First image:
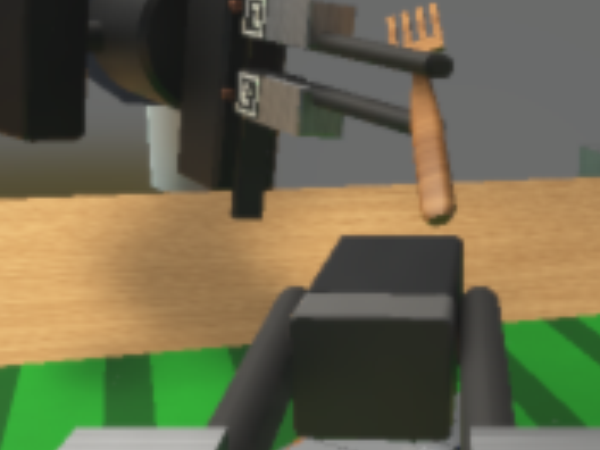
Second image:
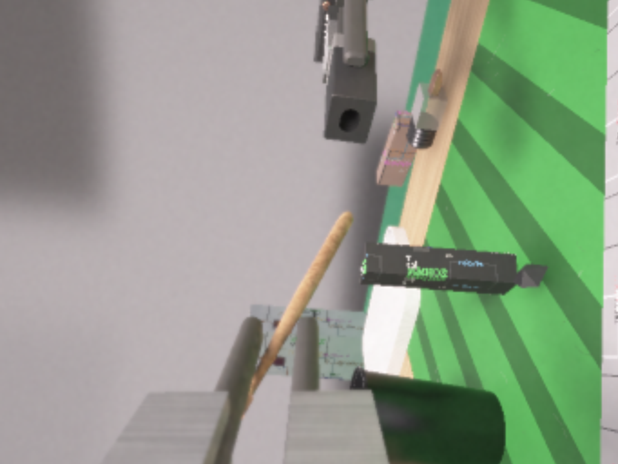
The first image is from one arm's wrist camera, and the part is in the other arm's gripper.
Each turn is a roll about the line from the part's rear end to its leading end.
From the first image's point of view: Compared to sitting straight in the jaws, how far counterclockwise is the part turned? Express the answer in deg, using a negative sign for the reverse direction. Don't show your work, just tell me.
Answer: 27

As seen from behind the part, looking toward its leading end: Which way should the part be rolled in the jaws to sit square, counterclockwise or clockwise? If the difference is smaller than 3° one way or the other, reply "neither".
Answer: Counterclockwise
